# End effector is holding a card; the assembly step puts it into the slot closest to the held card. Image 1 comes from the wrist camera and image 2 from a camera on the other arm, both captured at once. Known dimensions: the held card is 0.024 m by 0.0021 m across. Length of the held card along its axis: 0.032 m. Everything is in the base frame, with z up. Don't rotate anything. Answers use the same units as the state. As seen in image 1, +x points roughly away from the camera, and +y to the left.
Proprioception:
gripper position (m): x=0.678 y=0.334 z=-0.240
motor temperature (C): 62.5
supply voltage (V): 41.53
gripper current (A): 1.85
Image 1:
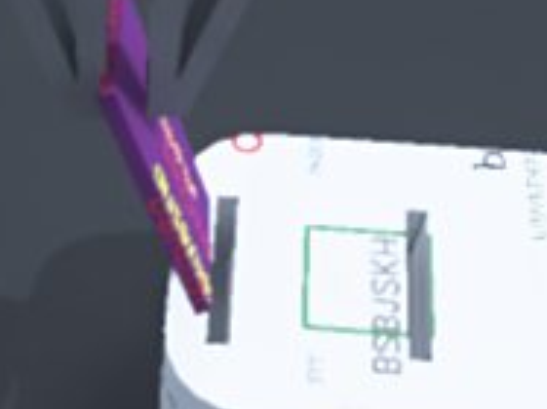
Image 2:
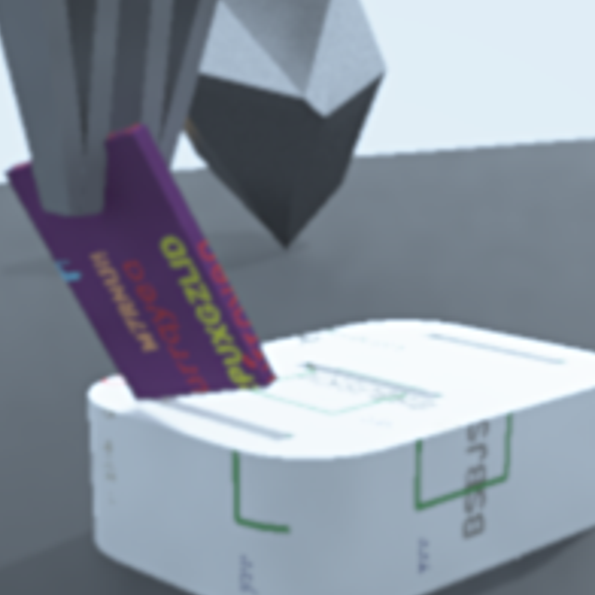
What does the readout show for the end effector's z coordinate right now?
-0.240

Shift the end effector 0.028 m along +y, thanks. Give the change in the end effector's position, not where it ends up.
x=0.000 y=0.028 z=0.000
